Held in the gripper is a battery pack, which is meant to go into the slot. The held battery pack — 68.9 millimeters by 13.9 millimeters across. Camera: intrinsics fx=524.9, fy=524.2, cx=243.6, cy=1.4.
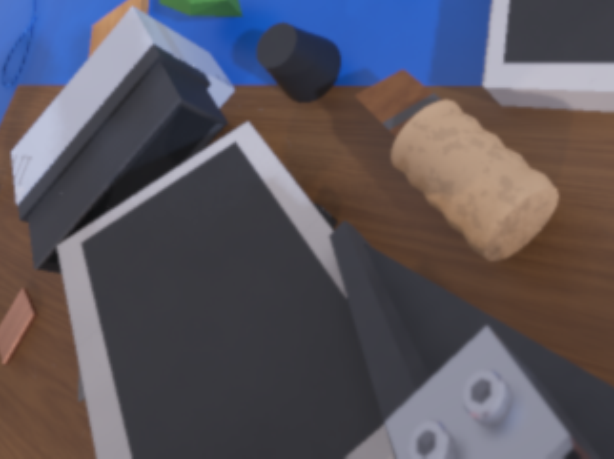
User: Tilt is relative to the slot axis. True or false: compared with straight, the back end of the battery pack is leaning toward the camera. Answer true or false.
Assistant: true
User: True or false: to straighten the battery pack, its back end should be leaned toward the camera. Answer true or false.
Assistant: false
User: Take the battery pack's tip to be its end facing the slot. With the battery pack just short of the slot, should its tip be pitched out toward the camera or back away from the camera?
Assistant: Out toward the camera
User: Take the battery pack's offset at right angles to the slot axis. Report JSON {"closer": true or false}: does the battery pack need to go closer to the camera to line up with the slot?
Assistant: {"closer": false}
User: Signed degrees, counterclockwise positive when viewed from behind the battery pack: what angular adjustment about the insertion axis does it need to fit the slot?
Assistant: +25
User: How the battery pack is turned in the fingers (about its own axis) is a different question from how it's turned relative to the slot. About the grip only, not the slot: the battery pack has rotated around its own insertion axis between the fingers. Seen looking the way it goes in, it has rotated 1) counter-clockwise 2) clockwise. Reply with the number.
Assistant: 2
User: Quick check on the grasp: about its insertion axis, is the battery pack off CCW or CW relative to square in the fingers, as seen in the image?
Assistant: CW
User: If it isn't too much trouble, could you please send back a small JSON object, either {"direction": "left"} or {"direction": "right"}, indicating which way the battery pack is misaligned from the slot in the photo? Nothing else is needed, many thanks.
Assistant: {"direction": "right"}
